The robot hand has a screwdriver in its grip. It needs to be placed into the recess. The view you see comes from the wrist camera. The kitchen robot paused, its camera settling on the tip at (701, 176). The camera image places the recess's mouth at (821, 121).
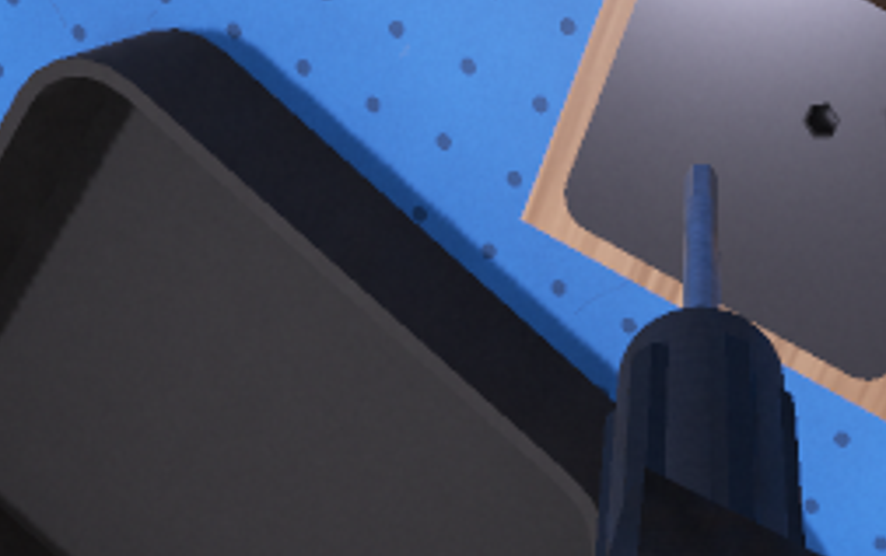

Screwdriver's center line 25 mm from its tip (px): (701, 265)
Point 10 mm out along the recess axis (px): (797, 137)
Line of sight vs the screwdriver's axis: 21°
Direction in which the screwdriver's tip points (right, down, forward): [-0.02, -0.57, 0.82]
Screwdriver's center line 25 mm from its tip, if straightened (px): (619, 229)
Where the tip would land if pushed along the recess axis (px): (800, 111)
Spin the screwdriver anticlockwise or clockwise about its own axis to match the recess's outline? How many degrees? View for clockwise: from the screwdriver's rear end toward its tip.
Can't tell exactly from this view: probably between 8° clockwise and 21° anticlockwise. I'd look again from closer, or from another side.
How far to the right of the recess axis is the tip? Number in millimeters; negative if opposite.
-2.7
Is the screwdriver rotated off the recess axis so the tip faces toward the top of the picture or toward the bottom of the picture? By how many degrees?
8° up
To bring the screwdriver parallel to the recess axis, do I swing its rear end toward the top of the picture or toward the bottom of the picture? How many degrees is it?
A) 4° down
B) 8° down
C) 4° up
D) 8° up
D
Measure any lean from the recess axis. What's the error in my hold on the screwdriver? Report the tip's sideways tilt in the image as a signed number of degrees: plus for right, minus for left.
-19°
